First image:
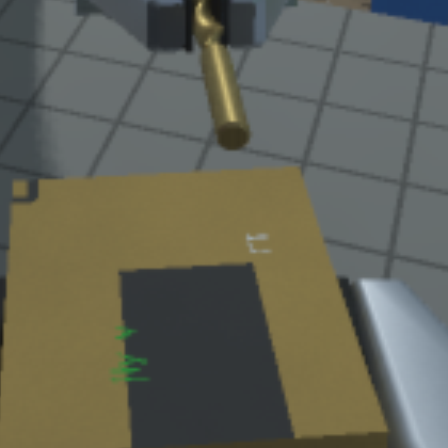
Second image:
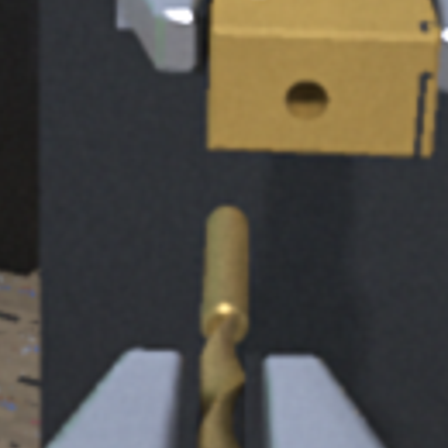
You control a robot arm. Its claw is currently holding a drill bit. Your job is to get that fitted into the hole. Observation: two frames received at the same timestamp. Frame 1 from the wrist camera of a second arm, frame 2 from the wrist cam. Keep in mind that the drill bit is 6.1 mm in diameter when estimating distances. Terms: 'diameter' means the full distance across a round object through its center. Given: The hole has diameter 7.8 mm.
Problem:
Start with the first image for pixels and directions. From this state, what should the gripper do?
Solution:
Tilt the drill bit's back end 3° farther from the camera, pivoting on its leading end. Shift the drill bit 12 mm left and 6 mm closer to the camera. Then guide it straight in.
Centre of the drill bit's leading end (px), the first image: (233, 138)
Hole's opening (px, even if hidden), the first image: (176, 246)
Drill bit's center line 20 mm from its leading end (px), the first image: (219, 76)
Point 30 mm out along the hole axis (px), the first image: (160, 135)
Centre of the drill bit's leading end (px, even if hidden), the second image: (227, 223)
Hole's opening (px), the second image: (306, 100)
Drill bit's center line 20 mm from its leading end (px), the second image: (225, 296)
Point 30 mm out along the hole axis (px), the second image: (314, 188)
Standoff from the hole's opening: 34 mm
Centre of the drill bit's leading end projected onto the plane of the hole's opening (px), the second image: (231, 117)
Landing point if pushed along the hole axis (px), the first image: (266, 263)
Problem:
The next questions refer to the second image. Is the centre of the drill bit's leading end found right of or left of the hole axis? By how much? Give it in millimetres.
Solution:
13 mm left
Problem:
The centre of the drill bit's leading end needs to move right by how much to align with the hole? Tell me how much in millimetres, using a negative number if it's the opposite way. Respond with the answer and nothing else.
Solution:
13
